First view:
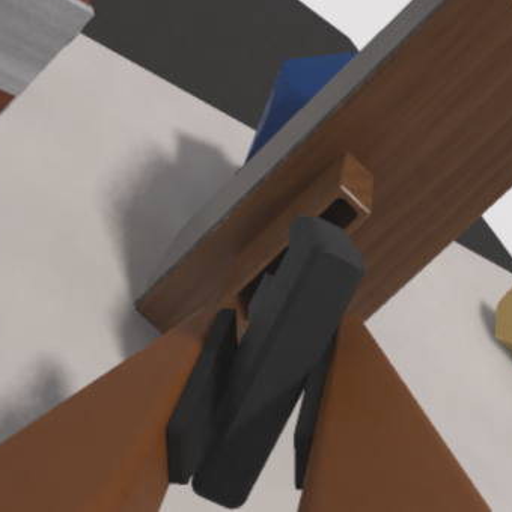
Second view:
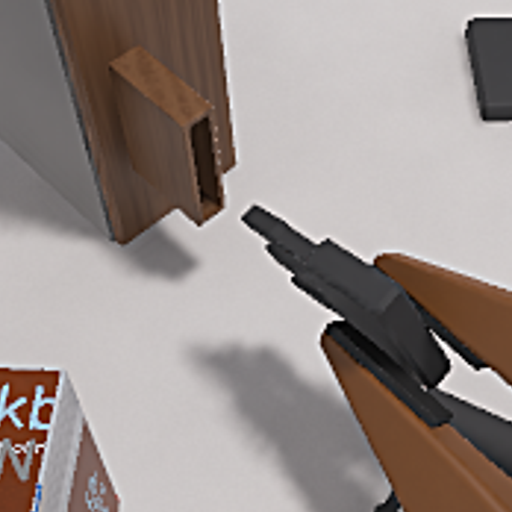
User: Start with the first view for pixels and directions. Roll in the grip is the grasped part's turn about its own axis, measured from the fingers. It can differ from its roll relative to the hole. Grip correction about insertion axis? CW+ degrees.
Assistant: -27°

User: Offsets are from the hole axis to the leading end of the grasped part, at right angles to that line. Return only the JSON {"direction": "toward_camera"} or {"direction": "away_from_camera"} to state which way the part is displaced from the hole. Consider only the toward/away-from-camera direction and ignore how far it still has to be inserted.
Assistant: {"direction": "toward_camera"}

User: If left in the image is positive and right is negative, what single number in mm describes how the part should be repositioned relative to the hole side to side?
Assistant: -2.2 mm

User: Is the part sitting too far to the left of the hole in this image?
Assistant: Yes

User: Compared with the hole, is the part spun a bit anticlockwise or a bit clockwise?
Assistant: anticlockwise

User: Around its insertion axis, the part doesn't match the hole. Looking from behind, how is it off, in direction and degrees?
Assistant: Counter-clockwise by 16°

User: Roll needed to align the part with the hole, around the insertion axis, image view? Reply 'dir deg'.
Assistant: cw 16

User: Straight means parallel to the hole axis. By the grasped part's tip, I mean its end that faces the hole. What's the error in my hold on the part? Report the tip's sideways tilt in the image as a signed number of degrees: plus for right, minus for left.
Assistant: -6°

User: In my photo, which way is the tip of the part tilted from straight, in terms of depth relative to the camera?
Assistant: Away from the camera

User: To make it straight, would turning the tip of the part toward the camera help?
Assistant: Yes
